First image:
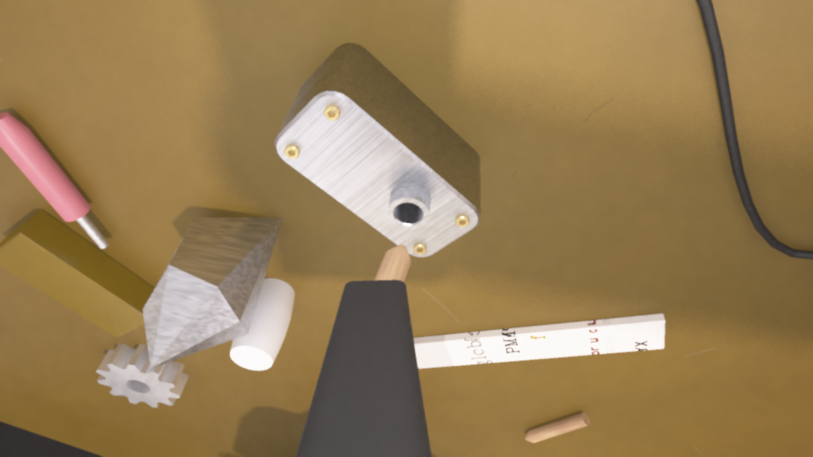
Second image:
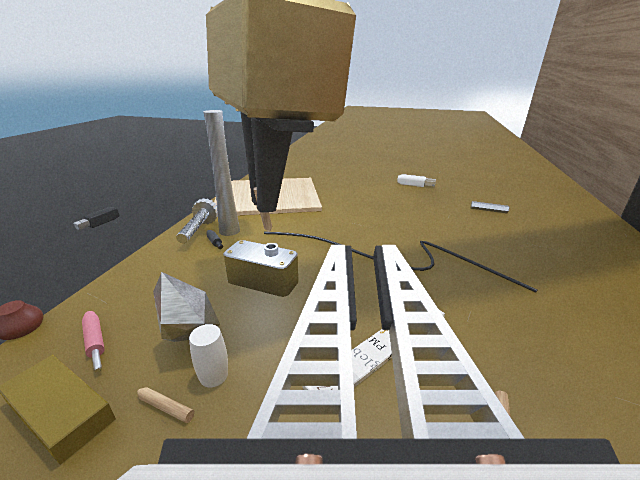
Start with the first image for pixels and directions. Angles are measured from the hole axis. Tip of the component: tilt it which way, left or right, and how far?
9° to the left

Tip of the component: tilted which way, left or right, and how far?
9° to the right

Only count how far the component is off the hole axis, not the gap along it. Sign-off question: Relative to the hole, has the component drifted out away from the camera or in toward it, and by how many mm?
In toward the camera, 0.6 mm

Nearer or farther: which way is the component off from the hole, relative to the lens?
Nearer
